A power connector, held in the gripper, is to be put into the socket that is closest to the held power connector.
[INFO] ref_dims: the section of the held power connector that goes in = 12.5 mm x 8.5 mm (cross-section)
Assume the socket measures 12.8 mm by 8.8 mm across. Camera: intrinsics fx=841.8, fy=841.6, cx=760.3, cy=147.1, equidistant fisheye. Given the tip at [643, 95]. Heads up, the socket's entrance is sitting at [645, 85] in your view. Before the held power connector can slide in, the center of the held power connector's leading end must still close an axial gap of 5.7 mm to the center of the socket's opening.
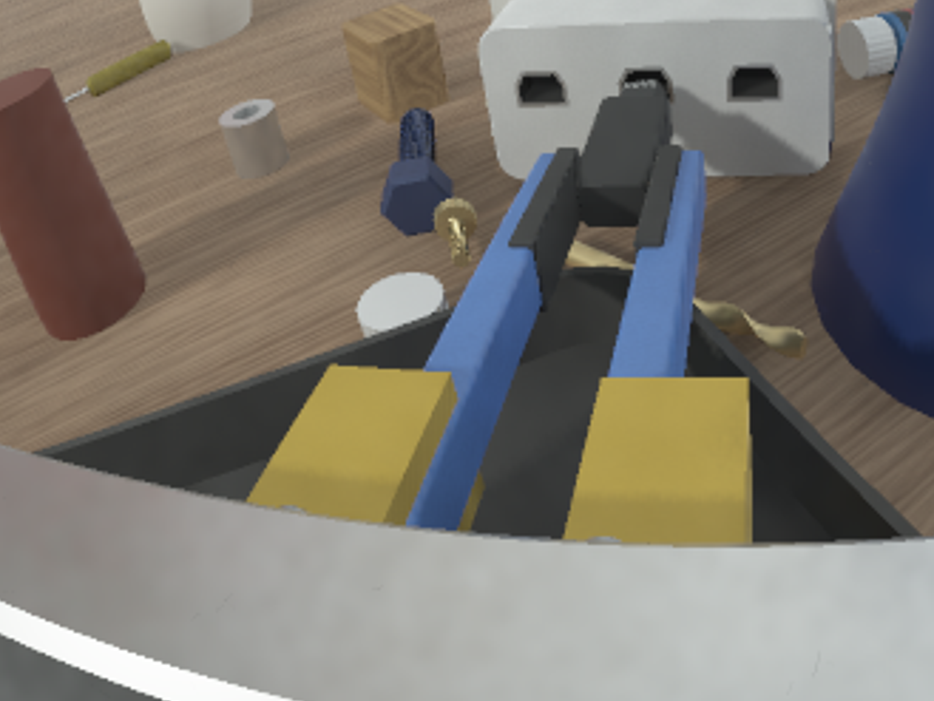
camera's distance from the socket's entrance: 23.1 cm
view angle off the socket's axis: 26°
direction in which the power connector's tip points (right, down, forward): [0.00, -0.49, 0.87]
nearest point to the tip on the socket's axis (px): [642, 94]
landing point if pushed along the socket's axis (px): [645, 86]
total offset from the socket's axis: 0.2 mm
